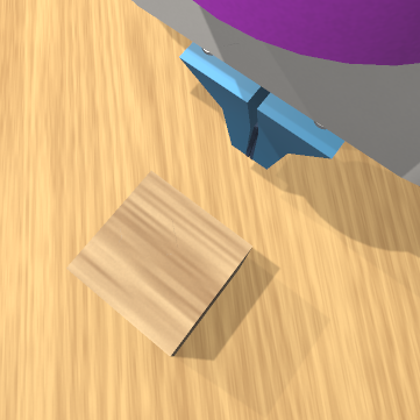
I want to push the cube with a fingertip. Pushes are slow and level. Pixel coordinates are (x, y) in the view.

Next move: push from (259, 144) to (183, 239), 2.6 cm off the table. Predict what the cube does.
It slides along with almost no turn.
